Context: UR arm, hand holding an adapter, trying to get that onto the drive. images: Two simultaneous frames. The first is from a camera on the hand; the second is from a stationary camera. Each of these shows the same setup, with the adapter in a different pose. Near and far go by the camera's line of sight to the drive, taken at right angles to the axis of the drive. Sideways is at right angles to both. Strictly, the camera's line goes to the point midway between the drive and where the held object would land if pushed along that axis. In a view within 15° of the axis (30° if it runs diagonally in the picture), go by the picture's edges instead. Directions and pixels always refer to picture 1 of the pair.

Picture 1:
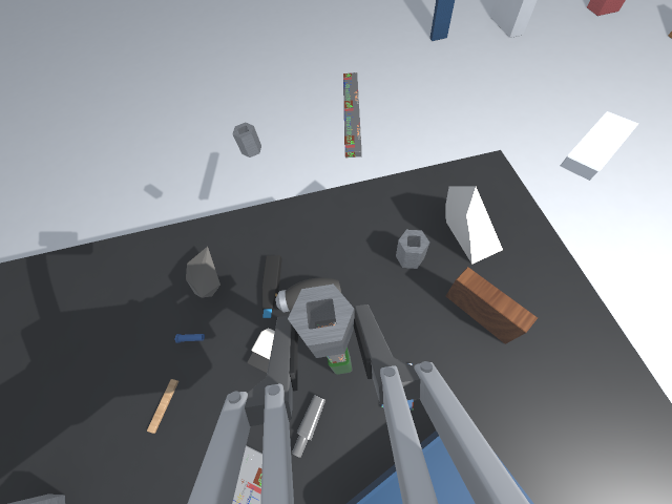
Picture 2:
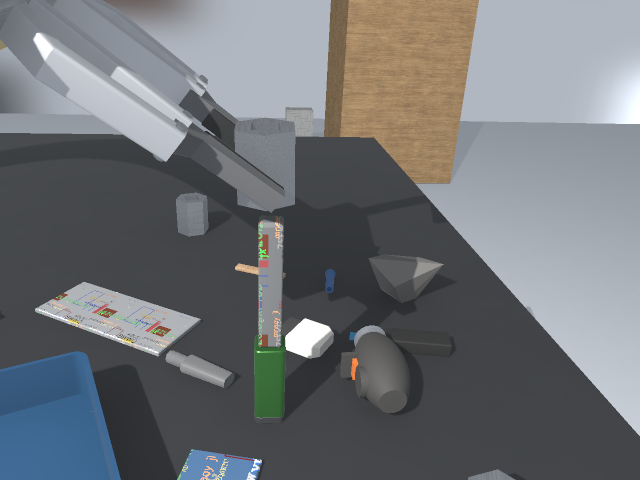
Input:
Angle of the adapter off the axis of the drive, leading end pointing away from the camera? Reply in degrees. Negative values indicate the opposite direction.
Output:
1.9

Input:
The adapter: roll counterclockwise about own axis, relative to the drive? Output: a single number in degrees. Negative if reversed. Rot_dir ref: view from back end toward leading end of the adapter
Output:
0.0

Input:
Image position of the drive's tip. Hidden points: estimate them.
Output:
(326, 332)

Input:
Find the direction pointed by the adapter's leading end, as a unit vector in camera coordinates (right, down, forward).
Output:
[0.06, 0.46, 0.89]

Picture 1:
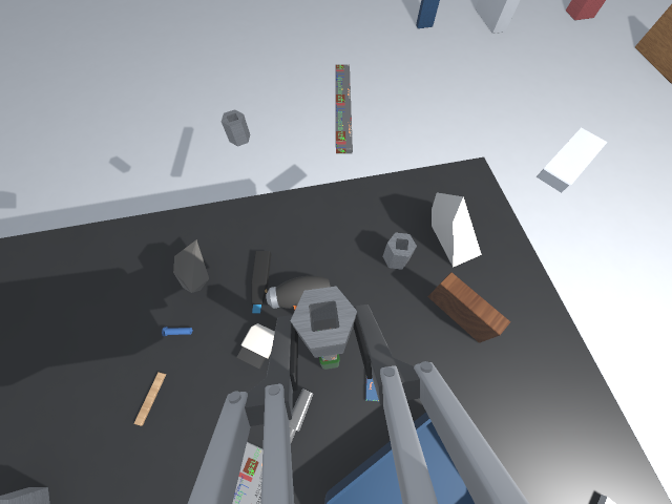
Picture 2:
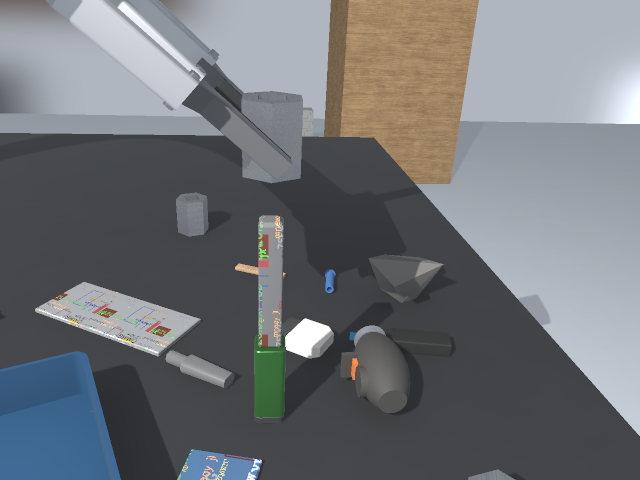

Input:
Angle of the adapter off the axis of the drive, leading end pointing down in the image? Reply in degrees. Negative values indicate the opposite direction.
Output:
0.0

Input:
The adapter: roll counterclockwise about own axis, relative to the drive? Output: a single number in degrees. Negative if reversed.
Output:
0.0

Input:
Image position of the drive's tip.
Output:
(326, 338)

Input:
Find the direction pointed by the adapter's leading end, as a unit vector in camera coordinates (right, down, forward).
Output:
[0.00, 0.43, 0.90]
